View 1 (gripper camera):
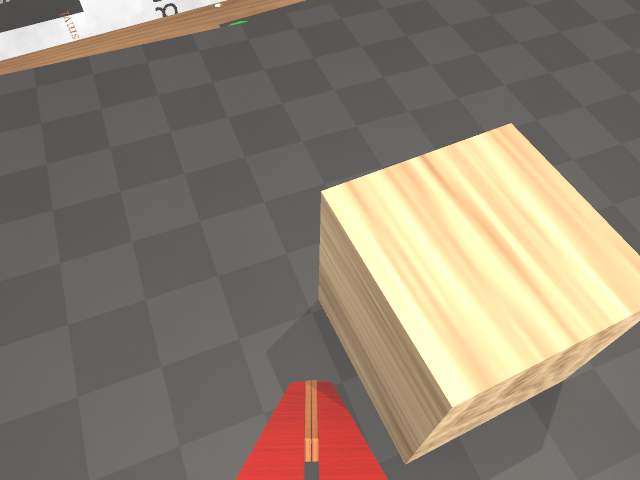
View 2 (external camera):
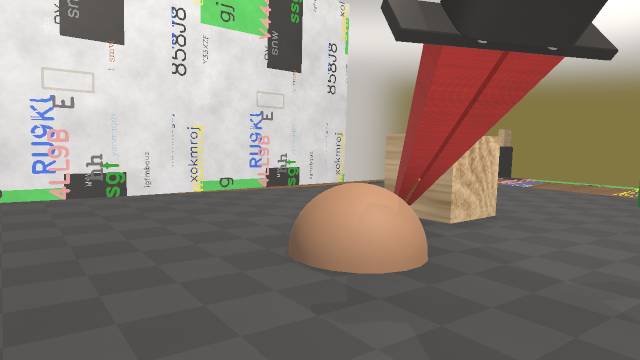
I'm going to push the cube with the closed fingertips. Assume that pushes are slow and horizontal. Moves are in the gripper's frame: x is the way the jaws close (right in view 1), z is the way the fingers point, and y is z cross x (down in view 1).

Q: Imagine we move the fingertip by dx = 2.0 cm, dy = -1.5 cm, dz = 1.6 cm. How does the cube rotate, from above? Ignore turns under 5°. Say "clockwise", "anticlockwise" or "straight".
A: clockwise
